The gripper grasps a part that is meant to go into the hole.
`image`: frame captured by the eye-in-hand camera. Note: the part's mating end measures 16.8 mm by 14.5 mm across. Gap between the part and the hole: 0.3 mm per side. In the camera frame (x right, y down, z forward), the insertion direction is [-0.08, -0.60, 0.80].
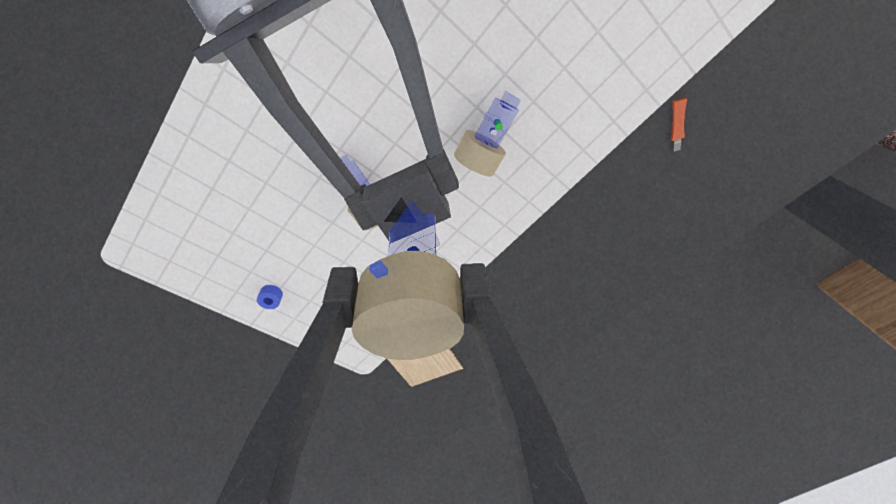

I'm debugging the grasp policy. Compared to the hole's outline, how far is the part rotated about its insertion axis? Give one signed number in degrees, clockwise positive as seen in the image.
-3.5°
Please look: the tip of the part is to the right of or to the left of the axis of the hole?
Right
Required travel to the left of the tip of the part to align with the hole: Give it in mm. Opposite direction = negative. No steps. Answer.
+6
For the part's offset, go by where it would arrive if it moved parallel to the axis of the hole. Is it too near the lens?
Yes
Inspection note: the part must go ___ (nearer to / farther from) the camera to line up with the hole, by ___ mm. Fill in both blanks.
Farther from, 4 mm
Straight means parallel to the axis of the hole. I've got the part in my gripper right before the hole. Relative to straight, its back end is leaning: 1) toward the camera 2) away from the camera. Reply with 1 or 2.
2
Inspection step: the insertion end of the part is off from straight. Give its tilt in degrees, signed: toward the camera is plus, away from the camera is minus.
8.6°
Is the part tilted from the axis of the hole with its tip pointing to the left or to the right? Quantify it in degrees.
2.1° right
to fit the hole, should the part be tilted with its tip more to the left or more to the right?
left
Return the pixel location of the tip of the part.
(412, 214)
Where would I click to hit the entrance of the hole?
(400, 214)
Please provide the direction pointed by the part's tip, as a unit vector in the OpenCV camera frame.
[-0.04, -0.71, 0.70]
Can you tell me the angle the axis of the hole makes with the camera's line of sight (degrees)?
31.3
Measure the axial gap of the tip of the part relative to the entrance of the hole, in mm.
7
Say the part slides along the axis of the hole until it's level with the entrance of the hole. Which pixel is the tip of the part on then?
(412, 207)
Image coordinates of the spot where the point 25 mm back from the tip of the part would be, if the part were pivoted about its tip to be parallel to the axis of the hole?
(413, 243)
